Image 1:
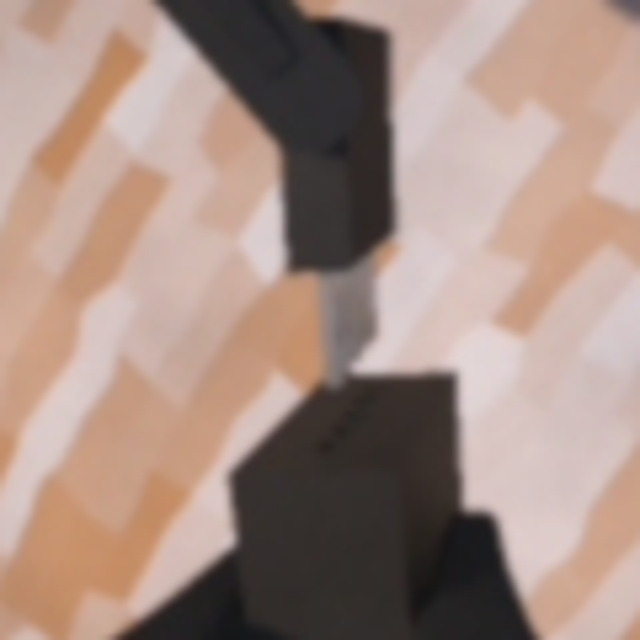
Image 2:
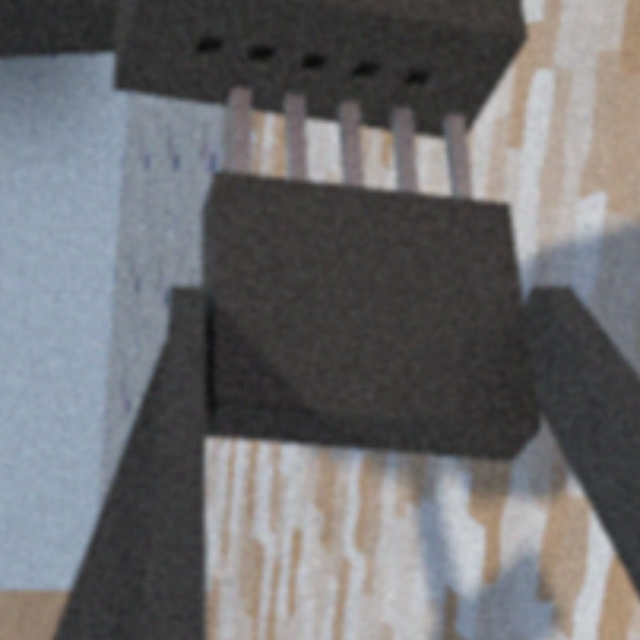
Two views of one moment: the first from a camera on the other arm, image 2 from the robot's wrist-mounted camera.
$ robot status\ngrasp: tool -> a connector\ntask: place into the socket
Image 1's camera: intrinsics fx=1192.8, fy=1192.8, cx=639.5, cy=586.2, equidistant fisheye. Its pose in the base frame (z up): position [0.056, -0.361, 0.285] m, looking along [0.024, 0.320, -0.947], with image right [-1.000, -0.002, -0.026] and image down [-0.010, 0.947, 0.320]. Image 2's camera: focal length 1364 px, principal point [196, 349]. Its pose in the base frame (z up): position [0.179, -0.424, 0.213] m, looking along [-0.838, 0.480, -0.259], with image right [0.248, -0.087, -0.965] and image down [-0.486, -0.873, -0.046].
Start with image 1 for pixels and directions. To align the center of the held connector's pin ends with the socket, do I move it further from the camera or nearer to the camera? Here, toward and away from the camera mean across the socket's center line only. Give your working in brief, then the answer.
Image 1: leading end at [353, 359], socket at [355, 415]
Image 2: leading end at [347, 107], socket at [315, 64]
Let g be the gap along the axis, d the offset away from image 1's camera, and s the offset to the right in image 1
s ≈ 0.2 mm
In image 1 it looks 5.6 mm out along the axis: 0.97 g + 0.26 d = 5.6
In image 2 it looks 2.7 mm across the axis (right is positive): 1.0 d - 0.09 s = 2.7
Solving: g = 5.0 mm, d = 2.7 mm
Answer: Nearer

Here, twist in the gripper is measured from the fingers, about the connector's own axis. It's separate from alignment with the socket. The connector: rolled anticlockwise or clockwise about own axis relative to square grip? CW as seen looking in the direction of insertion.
Clockwise

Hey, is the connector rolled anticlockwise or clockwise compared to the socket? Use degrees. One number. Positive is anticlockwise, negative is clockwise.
2

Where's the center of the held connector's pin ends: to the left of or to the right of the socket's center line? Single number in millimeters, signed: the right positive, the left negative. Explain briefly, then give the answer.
Leading end at [353, 359], socket at [355, 415]
Gap along the axis ≈ 5.1 mm
Pushed straight in, it lands at [357, 407]
Its miss has a component of 2.0 px to the right
Scale that way ≈ 9.79 px/mm
Offset = 2.0 / 9.79 = 0.2 mm
Answer: 0.2

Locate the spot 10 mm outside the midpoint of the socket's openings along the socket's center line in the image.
[349, 317]

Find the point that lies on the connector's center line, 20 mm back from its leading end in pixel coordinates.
[342, 163]

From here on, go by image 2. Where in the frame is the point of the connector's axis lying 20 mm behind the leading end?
[361, 290]

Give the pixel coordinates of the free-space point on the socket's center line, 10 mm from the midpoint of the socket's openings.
[320, 148]

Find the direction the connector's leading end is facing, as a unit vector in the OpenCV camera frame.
[0.00, -0.87, 0.50]

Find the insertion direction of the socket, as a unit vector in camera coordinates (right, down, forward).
[0.00, -0.87, 0.50]

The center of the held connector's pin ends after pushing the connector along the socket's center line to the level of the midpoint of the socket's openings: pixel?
[344, 66]

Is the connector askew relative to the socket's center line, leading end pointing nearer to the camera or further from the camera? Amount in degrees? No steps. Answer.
0°
